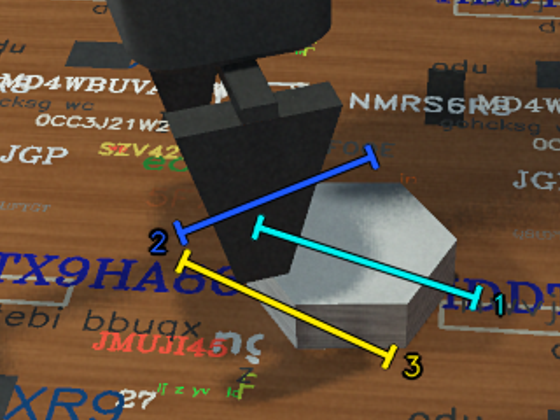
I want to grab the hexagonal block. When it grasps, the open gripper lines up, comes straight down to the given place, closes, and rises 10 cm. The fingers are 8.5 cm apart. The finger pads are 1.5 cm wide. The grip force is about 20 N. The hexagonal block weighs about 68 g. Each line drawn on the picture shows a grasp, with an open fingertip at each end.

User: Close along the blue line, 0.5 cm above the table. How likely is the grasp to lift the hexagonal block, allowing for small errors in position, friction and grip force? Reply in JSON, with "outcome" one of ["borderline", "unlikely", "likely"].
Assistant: {"outcome": "unlikely"}
